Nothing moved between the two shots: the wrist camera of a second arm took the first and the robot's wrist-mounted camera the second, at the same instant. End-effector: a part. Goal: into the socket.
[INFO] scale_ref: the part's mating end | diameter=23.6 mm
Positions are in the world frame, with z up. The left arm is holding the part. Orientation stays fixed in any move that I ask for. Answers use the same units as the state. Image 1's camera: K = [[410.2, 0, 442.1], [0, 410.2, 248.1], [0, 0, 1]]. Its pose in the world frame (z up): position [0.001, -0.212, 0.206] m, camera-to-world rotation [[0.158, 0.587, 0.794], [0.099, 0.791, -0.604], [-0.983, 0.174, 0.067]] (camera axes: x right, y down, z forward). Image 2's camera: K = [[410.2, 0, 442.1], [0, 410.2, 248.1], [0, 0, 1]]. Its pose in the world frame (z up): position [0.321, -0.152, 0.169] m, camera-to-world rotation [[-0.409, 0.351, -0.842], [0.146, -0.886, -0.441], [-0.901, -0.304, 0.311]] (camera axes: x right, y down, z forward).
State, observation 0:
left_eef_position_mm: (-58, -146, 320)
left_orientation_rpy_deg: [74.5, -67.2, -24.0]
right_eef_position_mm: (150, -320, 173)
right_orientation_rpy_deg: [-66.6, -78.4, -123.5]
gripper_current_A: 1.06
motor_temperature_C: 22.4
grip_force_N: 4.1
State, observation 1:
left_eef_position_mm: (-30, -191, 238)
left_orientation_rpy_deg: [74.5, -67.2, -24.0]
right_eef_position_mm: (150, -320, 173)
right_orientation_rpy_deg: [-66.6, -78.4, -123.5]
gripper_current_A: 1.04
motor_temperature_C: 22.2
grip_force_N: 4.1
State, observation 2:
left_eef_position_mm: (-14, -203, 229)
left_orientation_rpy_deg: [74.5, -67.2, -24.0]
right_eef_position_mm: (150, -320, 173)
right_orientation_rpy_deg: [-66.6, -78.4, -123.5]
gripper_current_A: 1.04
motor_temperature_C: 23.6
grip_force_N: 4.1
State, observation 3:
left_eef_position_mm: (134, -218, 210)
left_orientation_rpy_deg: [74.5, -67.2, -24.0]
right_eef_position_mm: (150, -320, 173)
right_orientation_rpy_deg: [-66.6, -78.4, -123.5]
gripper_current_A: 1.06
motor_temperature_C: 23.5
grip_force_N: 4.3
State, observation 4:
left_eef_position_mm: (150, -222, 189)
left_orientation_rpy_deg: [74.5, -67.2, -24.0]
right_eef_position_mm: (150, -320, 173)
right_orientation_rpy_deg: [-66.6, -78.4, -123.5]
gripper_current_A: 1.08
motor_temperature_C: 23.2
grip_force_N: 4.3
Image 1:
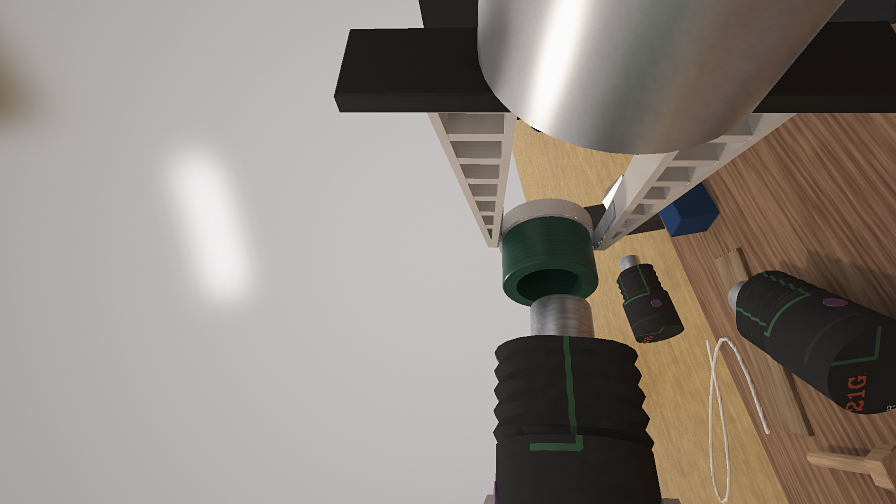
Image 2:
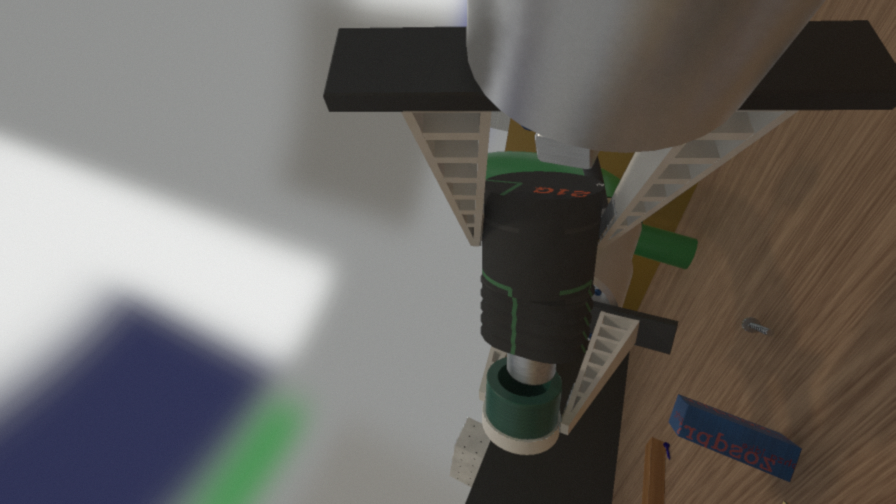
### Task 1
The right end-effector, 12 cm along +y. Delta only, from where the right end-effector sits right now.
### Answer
(0, 120, 0)
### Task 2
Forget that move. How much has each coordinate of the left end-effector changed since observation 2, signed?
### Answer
(164, -19, -40)
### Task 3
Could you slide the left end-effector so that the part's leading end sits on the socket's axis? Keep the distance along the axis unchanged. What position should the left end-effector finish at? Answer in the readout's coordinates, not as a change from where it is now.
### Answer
(148, -223, 192)
